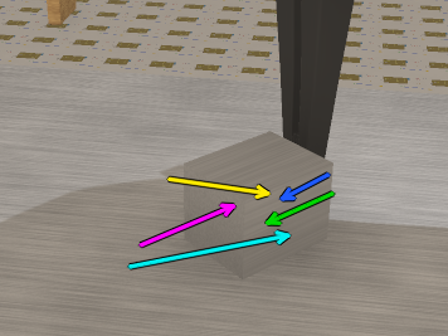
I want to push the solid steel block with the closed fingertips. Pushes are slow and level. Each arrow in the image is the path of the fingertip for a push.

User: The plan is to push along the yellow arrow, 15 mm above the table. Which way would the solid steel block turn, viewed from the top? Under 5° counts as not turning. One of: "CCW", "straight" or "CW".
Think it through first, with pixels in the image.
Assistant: The push goes from [169, 179] to [267, 193].
In the image, it goes mostly right.
The center of mass is at [257, 201]. Projected to the push's height, it's at [257, 206].
The push's line passes above the center of mass.
Pushing right, above the center of mass, turns it clockwise.
Answer: CW
